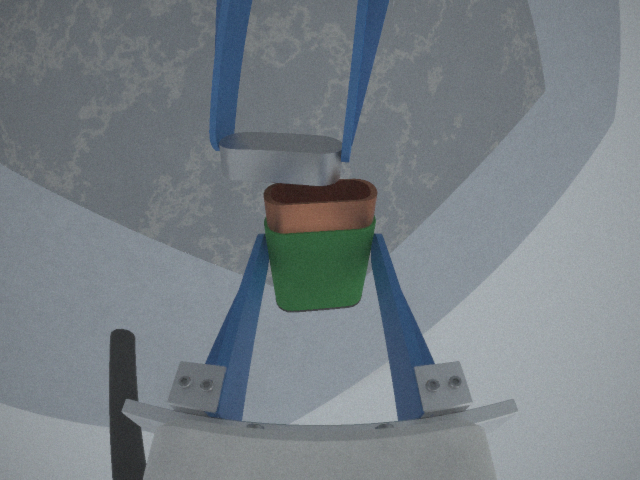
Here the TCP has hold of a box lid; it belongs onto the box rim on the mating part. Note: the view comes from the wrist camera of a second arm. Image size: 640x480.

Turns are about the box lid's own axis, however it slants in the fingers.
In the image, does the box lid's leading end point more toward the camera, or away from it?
away
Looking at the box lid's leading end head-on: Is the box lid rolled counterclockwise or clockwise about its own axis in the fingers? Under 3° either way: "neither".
clockwise
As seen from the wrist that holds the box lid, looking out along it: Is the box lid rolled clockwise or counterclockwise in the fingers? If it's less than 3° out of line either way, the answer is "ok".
counterclockwise
